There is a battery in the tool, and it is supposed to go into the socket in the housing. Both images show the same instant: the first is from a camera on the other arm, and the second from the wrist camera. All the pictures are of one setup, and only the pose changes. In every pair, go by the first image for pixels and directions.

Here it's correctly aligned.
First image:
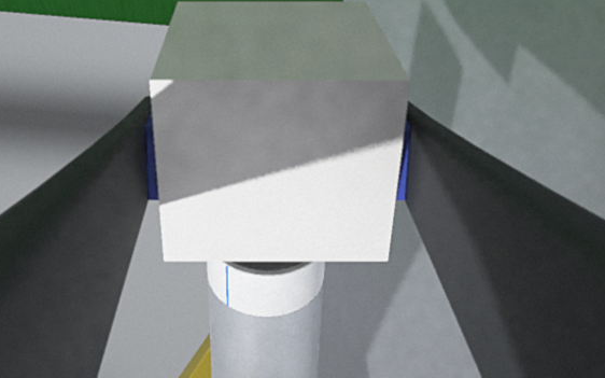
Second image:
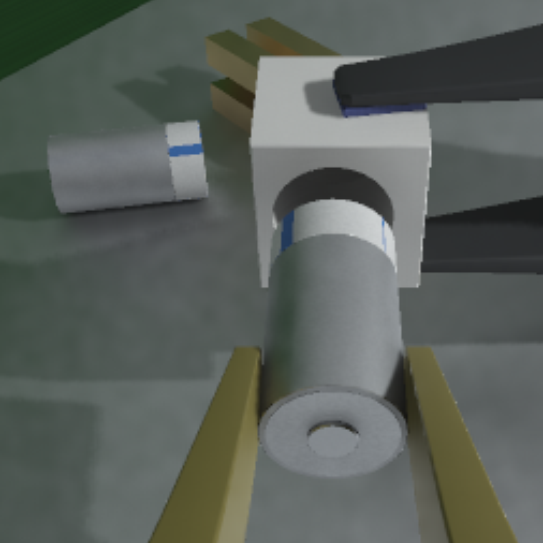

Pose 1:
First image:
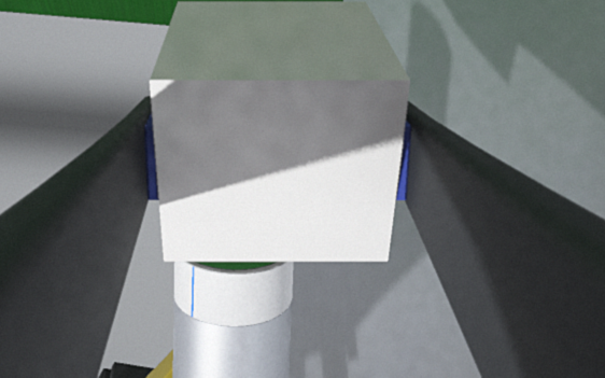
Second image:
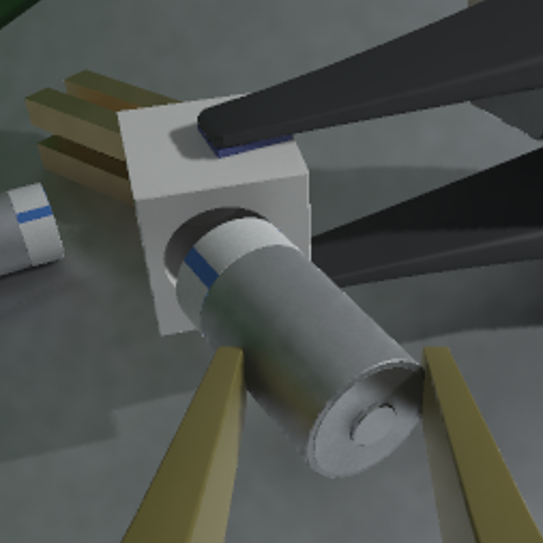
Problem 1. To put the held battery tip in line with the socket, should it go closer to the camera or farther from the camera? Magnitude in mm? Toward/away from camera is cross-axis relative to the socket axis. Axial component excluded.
0.1 mm closer
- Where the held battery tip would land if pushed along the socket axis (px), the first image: (233, 191)
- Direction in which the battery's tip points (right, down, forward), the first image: [0.03, -0.99, -0.10]

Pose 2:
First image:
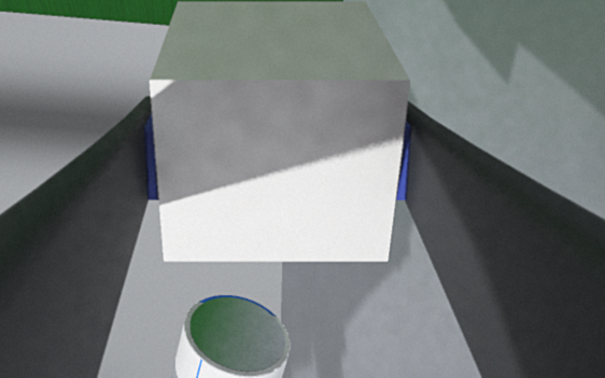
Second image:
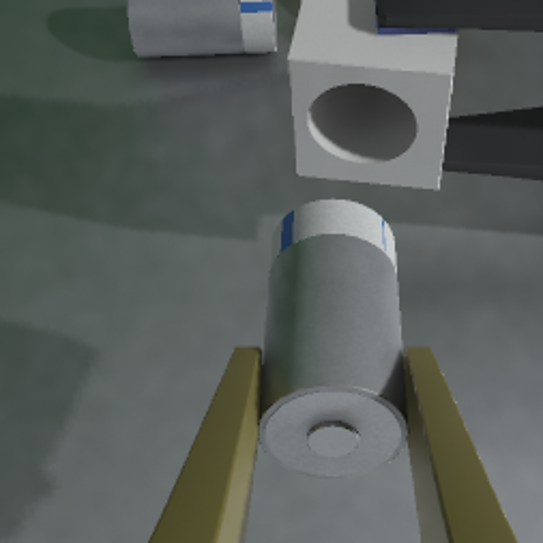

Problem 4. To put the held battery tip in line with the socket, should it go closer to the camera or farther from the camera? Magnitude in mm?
0.9 mm closer
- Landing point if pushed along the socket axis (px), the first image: (236, 189)
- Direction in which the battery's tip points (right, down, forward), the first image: [0.23, -0.94, -0.26]

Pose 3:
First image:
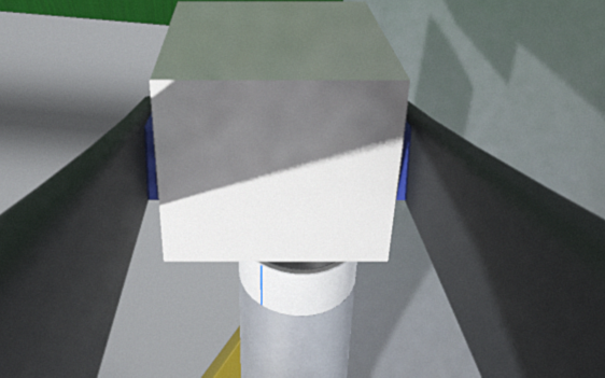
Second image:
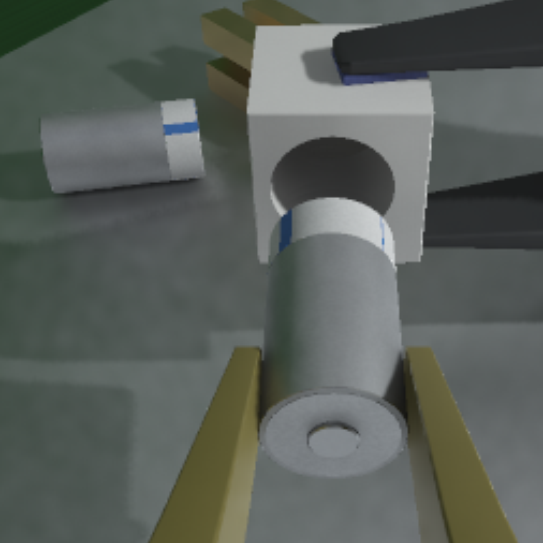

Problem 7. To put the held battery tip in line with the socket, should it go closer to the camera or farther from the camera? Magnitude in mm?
0.7 mm closer
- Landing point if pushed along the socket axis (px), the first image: (299, 191)
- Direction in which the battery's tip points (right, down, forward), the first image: [-0.01, -0.92, -0.40]
